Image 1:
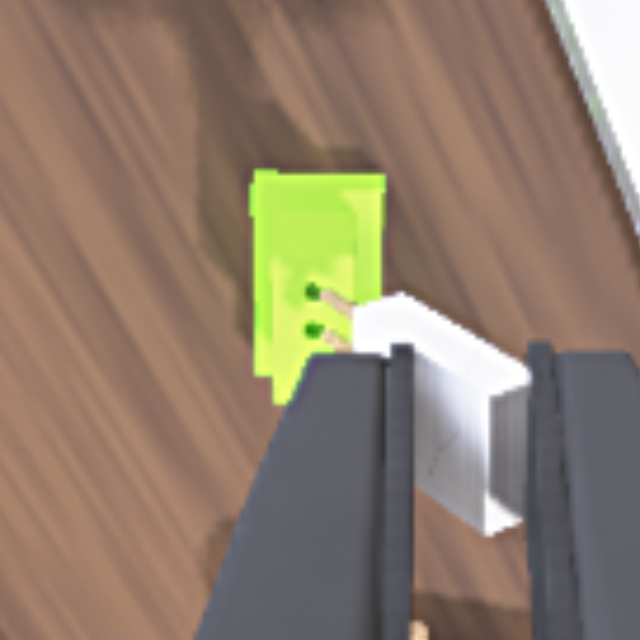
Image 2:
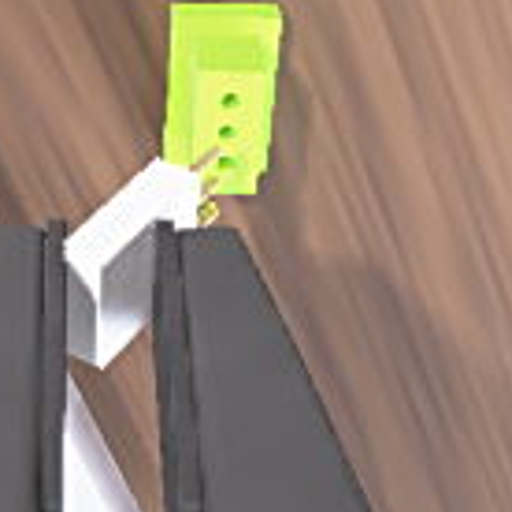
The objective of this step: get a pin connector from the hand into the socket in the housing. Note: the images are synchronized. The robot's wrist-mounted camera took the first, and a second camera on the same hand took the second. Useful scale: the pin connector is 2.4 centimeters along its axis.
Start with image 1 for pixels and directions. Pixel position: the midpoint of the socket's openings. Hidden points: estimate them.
(314, 331)

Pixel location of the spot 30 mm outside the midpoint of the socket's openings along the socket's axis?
(295, 549)

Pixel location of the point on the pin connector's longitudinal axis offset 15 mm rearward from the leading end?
(438, 408)

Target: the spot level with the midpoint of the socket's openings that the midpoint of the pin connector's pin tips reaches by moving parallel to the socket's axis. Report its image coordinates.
(331, 306)

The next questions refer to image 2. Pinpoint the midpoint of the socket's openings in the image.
(227, 133)

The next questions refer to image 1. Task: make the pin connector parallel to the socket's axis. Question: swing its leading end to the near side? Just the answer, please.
yes

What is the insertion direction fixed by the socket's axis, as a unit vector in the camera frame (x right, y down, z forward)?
[0.00, -0.54, 0.84]

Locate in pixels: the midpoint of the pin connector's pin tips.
(329, 336)

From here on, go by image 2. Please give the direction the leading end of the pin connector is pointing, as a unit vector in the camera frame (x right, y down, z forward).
[0.57, -0.53, 0.64]

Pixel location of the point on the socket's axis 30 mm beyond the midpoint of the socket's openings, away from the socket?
(255, 310)

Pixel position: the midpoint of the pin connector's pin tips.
(215, 179)

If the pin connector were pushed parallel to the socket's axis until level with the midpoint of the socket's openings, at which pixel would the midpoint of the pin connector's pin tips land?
(211, 154)

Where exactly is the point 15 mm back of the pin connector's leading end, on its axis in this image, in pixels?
(132, 258)

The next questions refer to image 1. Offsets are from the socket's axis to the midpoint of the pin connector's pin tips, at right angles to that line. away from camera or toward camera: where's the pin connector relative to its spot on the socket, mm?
toward camera, 2.5 mm

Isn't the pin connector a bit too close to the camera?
Yes

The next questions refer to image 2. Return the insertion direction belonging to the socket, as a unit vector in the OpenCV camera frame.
[0.00, -0.57, 0.82]
